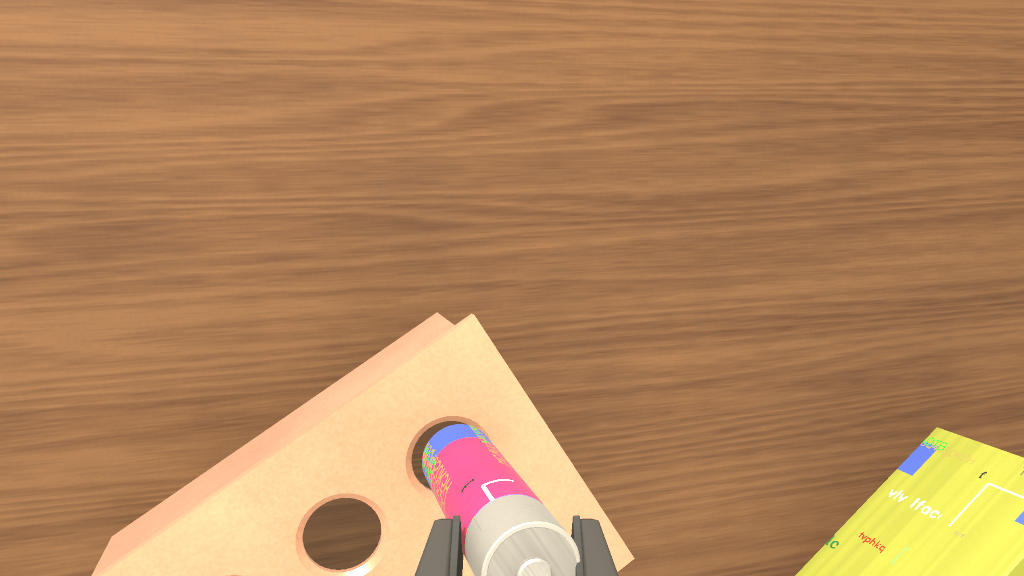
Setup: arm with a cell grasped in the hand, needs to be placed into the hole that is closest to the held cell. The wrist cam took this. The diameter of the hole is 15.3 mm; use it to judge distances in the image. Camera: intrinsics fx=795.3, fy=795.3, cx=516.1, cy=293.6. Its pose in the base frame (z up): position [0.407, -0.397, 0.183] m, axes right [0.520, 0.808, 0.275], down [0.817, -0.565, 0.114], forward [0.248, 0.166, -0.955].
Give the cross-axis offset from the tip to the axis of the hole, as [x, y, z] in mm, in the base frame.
[0.5, -1.3, 0.0]
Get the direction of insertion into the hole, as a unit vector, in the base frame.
[0.00, 0.00, -1.00]
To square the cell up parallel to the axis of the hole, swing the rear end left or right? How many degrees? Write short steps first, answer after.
Tip at (457, 458)
30 mm back along its center line: (495, 517)
If it were straight, that would be at (495, 517)
The difference has a component of 0.0 px right
At about 6.07 px/mm, that's 0.0 / 6.07 = 0.0 mm
Its rear end leans asin(0.0 / 30) = 0° that way
Final answer: 0°
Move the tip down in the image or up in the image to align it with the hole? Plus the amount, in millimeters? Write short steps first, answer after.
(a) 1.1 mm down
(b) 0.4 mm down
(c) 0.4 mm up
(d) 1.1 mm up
Tip at (457, 458), hole at (450, 459)
Gap along the axis ≈ 3.1 mm
Pushed straight in, it lands at (454, 454)
Its miss has a component of 5.3 px up in the image
Scale that way ≈ 4.84 px/mm
Offset = 5.3 / 4.84 = 1.1 mm
Final answer: a
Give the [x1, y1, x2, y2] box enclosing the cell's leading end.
[421, 423, 492, 494]
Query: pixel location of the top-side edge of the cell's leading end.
(457, 423)
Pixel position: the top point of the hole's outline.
(450, 422)
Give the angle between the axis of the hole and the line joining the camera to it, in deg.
21°
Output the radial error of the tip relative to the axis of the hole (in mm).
1.4 mm
